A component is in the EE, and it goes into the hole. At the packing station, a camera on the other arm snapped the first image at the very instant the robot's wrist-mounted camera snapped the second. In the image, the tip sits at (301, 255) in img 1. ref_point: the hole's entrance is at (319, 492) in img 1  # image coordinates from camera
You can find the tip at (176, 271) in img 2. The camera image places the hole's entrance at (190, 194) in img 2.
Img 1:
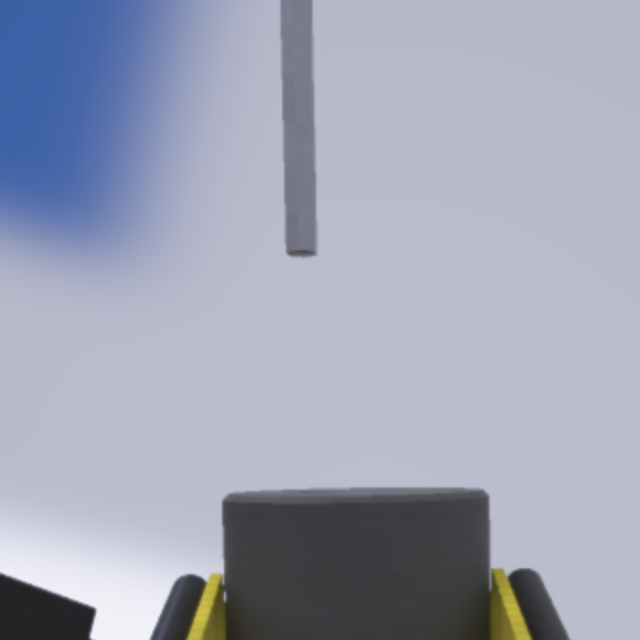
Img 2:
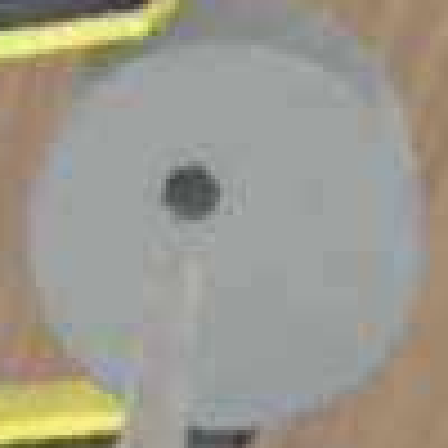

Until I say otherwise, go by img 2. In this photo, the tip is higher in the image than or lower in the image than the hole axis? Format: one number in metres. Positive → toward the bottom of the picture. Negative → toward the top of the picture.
-0.001

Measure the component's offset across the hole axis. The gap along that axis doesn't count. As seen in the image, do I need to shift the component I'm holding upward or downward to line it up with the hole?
downward
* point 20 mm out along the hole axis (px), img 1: (315, 322)
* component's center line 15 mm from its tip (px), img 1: (298, 123)
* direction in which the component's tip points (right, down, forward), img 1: [0.02, 1.00, 0.09]
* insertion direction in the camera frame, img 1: [0.02, 1.00, 0.09]
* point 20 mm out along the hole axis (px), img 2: (181, 262)
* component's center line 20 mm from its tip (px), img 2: (163, 357)
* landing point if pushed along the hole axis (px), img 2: (189, 175)
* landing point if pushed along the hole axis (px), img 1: (306, 492)

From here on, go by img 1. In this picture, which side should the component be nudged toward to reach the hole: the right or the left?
It should be nudged toward the right.

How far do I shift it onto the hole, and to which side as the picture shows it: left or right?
1 mm to the right
